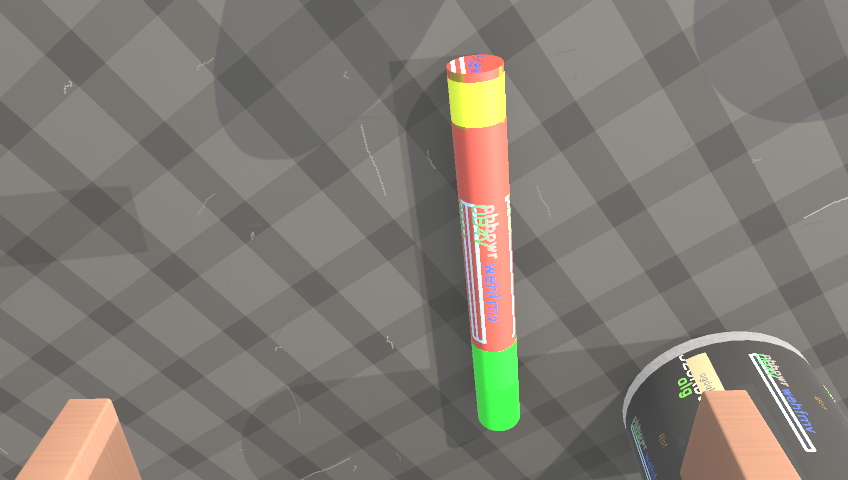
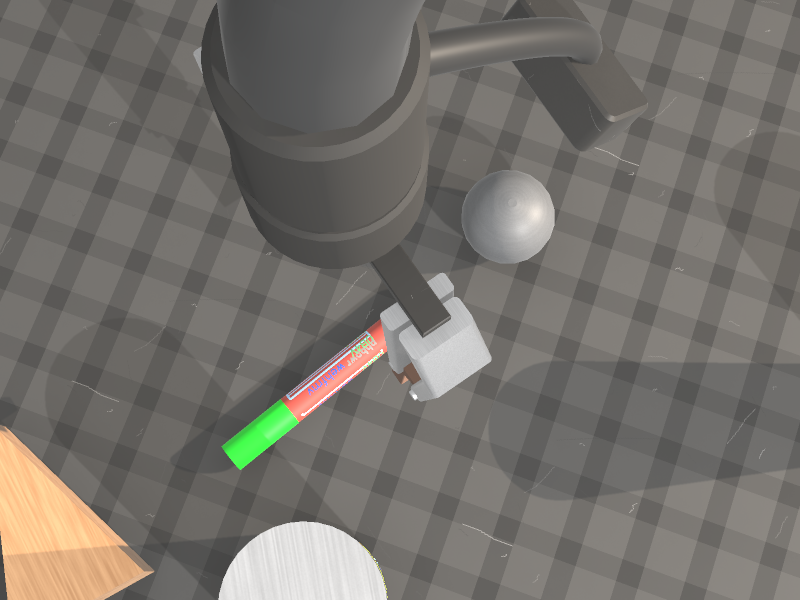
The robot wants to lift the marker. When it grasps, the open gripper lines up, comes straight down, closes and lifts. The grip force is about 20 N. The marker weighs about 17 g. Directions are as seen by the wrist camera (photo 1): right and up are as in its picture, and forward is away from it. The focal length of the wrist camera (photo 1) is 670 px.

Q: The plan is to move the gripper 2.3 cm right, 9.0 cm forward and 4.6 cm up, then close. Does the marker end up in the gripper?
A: Yes

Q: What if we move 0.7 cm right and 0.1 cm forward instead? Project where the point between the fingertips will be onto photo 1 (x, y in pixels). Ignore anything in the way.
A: (445, 436)

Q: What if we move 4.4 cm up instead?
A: (407, 206)

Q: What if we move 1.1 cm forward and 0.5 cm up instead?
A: (408, 396)

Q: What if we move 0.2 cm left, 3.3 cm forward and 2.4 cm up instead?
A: (401, 297)

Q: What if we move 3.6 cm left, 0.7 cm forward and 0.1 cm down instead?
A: (224, 433)

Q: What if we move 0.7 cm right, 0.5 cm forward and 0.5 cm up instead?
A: (442, 406)

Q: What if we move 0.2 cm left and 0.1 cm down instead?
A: (393, 442)
